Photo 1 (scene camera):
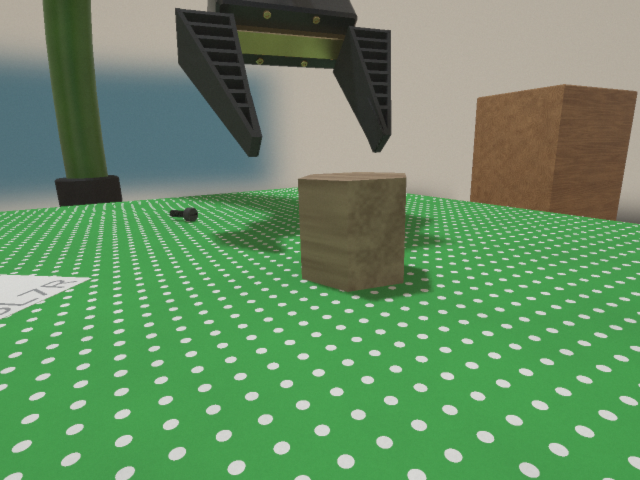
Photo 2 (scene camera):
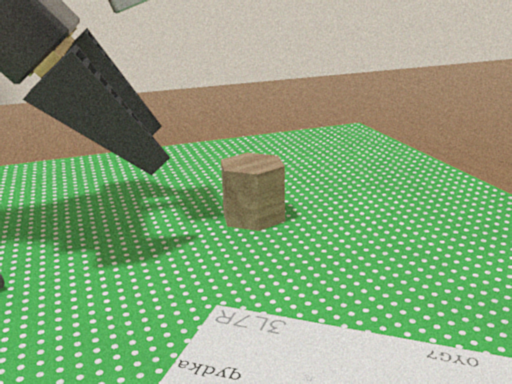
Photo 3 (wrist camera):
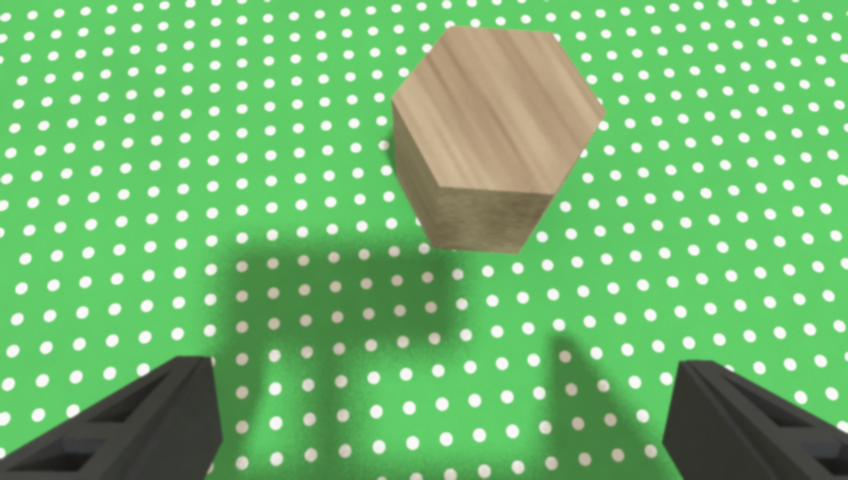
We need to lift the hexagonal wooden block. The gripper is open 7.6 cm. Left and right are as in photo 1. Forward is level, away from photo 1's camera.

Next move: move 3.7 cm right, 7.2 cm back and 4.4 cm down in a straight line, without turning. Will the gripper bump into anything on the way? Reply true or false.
true
